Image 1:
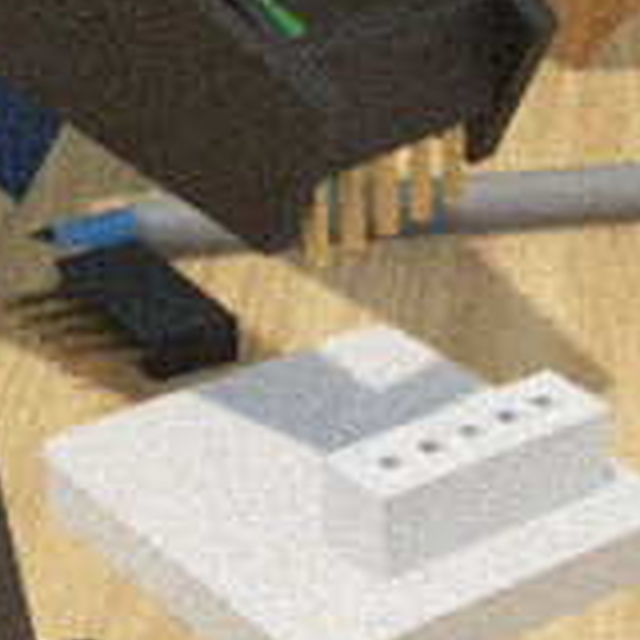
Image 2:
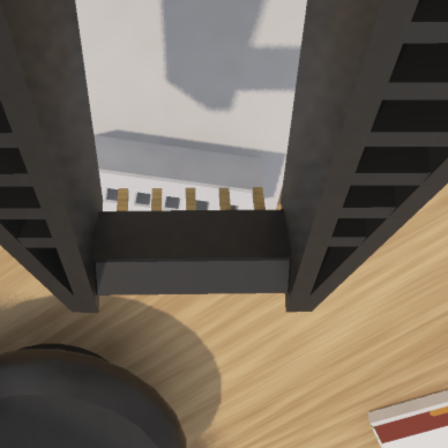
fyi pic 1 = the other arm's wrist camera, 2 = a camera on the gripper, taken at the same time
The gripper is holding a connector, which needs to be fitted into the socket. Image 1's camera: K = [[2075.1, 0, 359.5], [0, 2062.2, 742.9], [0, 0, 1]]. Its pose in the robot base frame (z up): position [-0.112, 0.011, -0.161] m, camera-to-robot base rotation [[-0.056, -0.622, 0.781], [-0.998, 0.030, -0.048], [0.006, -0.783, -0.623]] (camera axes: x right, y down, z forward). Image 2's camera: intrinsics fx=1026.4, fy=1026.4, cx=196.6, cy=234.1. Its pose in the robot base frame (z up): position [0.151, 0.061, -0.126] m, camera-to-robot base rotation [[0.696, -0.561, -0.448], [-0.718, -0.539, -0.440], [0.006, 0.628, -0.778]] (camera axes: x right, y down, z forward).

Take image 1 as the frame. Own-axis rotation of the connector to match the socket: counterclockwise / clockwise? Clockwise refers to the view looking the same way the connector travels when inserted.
Clockwise

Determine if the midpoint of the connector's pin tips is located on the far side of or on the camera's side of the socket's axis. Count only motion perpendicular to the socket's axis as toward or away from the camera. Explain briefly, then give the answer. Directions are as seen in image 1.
Image 1: leading end at x=388, y=232, socket at x=469, y=429
Image 2: leading end at x=190, y=192, socket at x=172, y=203
Let g be the gap along the axis, d the offset away from image 1's camera, and s the offset to the right in image 1
s ≈ -8.8 mm
In image 1 it looks 19.5 mm out along the axis: 0.87 g + 0.5 d + 0.01 s = 19.5
In image 2 it looks -1.8 mm out along the axis: 0.6 g - 0.54 d + 0.59 s = -1.8
Solving: g = 15.9 mm, d = 11.4 mm
Final answer: Far side

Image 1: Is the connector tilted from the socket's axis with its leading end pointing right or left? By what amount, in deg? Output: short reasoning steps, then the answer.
Leading end at x=388, y=232
20 mm back along its center line: x=381, y=32
If it were straight, that would be at x=391, y=36
The difference has a component of 9.8 px left
At about 10.48 px/mm, that's 9.8 / 10.48 = 0.9 mm
Its rear end leans asin(0.9 / 20) = 3° that way, so its leading end points right
Final answer: Right, 3°

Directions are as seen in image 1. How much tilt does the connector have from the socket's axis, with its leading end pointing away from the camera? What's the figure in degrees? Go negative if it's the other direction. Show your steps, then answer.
If it were straight, the connector would be seen about 65° from end-on
It's seen about 69° from end-on
Its rear end leans 69 - 65 = 4° away from the camera, so its leading end points towards the camera
Final answer: -4
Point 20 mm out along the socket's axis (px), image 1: x=477, y=246
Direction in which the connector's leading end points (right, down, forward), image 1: [0.04, 0.82, 0.57]
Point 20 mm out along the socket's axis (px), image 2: x=171, y=280
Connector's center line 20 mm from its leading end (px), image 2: x=192, y=270
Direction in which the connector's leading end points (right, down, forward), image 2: [-0.02, -0.57, 0.82]
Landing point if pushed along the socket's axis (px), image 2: x=190, y=134
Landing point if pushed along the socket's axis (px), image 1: x=385, y=372

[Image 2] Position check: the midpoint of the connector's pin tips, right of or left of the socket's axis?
Right

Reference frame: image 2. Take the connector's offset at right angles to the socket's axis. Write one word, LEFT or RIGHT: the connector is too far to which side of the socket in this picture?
RIGHT
